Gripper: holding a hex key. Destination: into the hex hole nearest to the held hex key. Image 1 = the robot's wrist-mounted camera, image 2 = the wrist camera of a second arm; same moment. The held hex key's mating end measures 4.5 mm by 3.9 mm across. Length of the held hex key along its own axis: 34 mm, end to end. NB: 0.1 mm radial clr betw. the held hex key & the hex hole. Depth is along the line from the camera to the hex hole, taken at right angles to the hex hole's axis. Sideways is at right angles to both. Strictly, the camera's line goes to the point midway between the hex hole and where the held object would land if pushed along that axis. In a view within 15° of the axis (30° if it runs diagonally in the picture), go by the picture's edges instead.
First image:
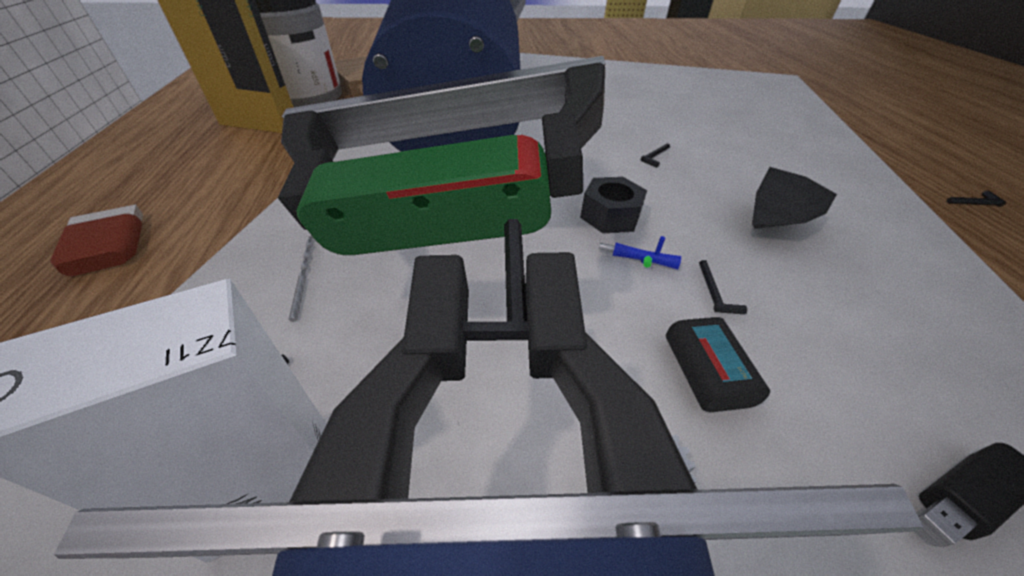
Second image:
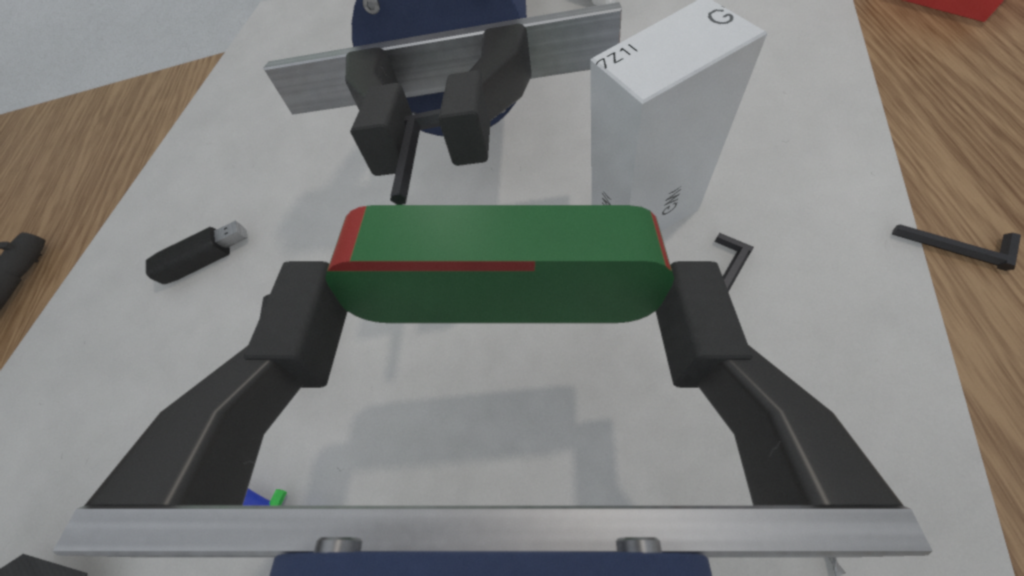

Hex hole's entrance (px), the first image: (511, 191)
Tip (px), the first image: (512, 223)
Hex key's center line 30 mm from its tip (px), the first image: (517, 323)
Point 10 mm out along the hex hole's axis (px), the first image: (511, 217)
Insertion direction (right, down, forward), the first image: [-0.02, -0.81, 0.59]
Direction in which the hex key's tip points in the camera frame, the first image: [-0.03, -0.80, 0.60]
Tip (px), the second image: (398, 200)
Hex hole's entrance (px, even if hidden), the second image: (388, 222)
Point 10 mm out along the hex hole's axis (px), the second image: (395, 192)
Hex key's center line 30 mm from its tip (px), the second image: (413, 126)
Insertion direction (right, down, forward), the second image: [0.00, 0.82, -0.58]
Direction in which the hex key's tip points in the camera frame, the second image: [0.02, 0.83, -0.56]
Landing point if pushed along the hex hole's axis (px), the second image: (391, 229)
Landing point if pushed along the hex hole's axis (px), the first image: (511, 197)

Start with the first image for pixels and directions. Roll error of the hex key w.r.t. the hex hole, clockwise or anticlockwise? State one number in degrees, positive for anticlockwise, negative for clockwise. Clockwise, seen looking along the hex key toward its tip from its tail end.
-12

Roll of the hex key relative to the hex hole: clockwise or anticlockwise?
Clockwise

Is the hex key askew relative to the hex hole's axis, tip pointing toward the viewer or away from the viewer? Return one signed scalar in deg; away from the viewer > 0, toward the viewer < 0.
1

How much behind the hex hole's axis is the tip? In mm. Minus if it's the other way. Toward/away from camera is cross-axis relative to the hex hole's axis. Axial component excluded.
2.3

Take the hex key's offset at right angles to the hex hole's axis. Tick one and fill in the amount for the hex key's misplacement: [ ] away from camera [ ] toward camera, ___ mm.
Away from camera, 2.3 mm

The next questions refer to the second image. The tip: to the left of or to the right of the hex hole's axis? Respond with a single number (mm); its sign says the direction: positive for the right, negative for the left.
1.0

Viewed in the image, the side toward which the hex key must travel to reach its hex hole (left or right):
Left
